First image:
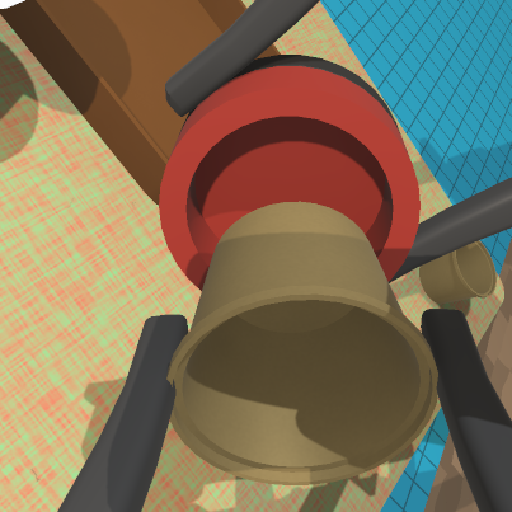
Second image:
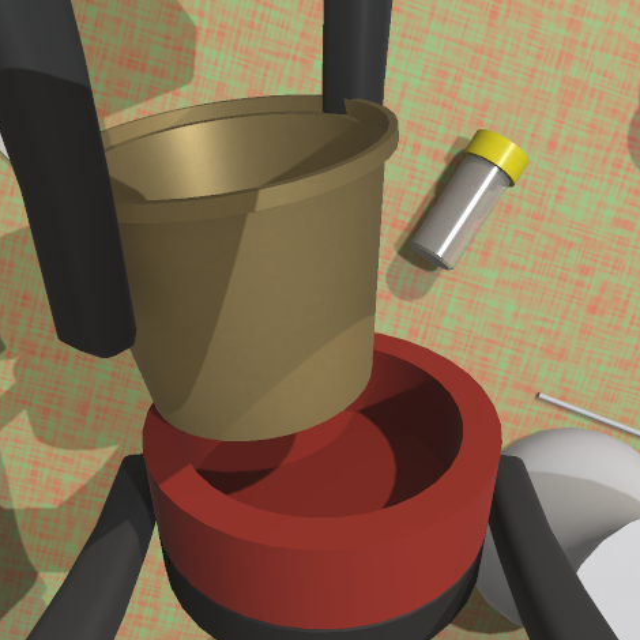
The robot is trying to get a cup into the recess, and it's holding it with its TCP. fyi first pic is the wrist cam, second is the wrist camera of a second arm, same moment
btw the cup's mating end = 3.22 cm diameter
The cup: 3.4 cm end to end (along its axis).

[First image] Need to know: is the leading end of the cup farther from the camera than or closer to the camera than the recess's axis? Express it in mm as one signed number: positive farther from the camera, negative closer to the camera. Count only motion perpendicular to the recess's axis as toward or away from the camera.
10.5

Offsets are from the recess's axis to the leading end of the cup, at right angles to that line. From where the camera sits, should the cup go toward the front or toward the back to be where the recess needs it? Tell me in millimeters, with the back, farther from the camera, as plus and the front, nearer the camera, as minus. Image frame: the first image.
-10.5 mm

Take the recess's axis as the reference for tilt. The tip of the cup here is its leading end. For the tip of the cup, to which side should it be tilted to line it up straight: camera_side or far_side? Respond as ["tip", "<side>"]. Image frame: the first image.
["tip", "far_side"]

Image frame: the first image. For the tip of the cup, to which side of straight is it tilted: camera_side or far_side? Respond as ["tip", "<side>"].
["tip", "camera_side"]

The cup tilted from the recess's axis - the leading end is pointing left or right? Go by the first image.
left

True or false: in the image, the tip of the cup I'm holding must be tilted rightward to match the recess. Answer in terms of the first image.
True
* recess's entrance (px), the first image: [289, 216]
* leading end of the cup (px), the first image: [293, 272]
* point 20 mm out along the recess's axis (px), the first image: [289, 269]
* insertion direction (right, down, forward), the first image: [0.01, -0.50, 0.86]
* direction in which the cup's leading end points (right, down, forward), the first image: [-0.04, -0.58, 0.81]
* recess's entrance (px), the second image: [320, 417]
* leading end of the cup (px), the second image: [262, 373]
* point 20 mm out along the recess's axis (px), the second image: [320, 291]
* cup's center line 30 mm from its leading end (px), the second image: [225, 169]
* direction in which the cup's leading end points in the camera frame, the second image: [0.12, 0.82, 0.56]
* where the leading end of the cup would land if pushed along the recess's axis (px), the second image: [263, 393]
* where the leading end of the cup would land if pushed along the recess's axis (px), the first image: [293, 262]

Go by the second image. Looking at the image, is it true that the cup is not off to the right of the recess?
Yes

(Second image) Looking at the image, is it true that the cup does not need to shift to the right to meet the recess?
No
